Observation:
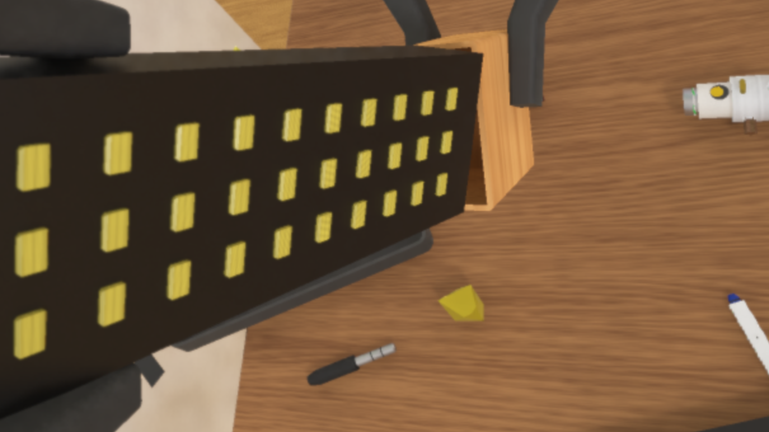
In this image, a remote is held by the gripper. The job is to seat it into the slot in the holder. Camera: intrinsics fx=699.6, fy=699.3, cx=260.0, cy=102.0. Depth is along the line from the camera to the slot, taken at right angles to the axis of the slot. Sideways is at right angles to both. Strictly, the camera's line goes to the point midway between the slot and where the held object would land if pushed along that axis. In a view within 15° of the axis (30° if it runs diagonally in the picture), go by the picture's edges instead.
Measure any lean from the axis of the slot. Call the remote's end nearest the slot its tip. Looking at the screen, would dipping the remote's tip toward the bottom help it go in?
No
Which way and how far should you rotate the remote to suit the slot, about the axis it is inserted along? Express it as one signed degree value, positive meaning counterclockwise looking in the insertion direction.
+11°
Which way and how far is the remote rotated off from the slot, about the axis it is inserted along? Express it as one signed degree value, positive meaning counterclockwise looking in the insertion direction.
-11°
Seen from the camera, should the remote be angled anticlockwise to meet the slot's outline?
Yes
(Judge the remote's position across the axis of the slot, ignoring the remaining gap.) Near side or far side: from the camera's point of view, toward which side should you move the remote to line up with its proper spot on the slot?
Far side
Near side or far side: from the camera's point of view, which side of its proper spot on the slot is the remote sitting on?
Near side
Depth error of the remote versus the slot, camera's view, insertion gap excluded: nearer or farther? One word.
nearer
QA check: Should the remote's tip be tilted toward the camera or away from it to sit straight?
The tip should be tilted 4° away from the camera.
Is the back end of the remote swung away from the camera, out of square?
Yes
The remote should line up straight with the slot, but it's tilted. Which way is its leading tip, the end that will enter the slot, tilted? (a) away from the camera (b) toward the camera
b
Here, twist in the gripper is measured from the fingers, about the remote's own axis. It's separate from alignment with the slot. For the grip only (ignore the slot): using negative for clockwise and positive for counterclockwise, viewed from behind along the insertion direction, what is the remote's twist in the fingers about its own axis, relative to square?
-10°
